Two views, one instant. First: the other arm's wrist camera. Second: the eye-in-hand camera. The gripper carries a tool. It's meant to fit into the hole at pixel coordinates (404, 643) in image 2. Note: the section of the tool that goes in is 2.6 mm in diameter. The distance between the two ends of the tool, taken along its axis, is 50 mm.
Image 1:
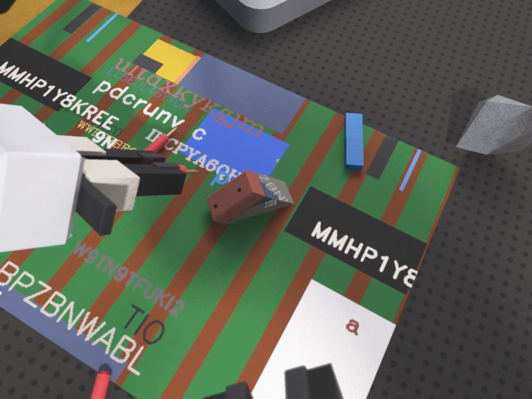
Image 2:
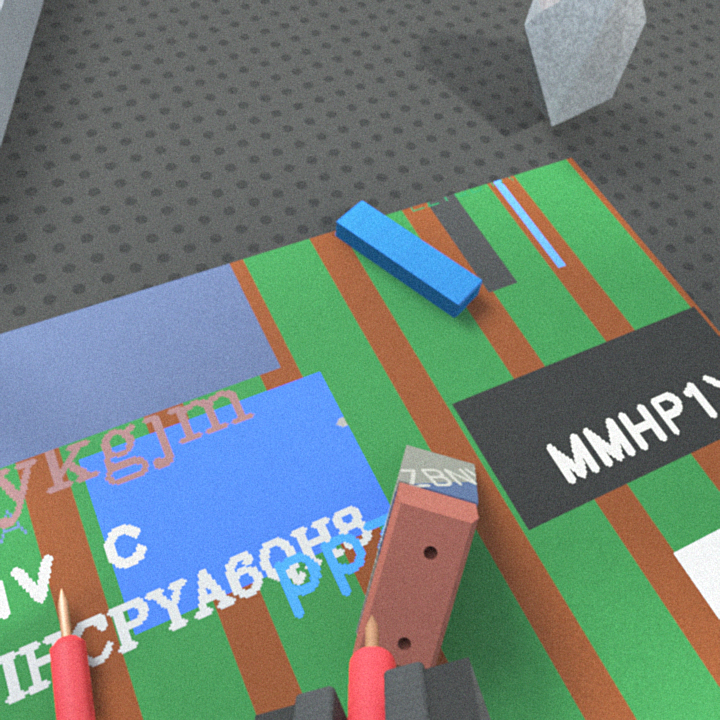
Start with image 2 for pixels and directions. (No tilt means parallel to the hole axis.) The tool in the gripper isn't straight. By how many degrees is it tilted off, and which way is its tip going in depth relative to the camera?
13°, tip toward the camera

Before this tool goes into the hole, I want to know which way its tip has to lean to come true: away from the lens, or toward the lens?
Away from the lens

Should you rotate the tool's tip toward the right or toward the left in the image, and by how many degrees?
Toward the right, 7°

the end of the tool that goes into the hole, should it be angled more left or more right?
right

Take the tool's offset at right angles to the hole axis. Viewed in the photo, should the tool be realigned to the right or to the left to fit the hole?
Right

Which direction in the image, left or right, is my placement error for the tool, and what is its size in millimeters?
Left, 7.9 mm

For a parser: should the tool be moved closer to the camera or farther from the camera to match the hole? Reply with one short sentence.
It should be moved farther from the camera.
